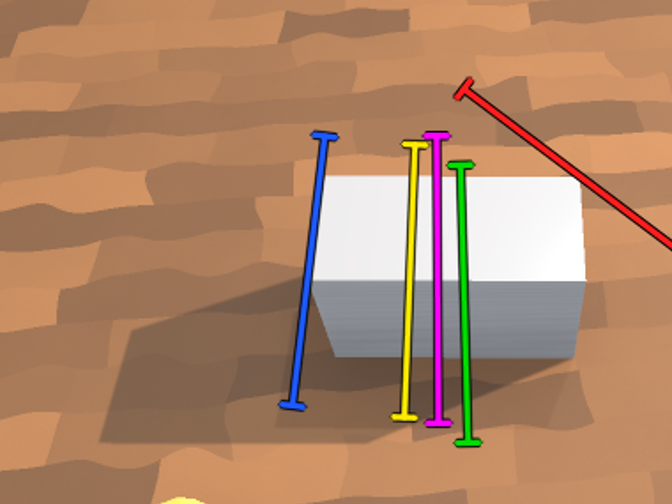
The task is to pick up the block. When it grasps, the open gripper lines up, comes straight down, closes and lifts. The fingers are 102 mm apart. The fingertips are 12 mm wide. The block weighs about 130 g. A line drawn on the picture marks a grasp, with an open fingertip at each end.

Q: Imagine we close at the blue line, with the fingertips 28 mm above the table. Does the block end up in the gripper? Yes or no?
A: No
